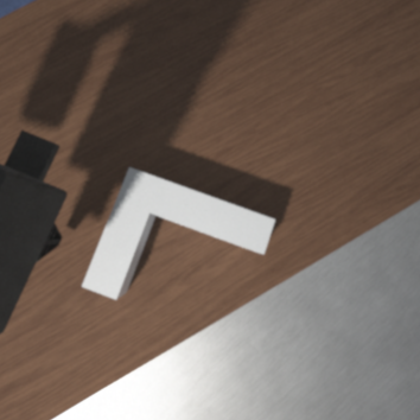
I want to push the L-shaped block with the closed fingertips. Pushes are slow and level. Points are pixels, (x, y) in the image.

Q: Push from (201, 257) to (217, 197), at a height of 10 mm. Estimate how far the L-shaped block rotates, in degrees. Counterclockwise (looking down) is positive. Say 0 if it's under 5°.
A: 34

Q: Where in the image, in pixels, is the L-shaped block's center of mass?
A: (169, 224)

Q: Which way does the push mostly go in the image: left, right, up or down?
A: up
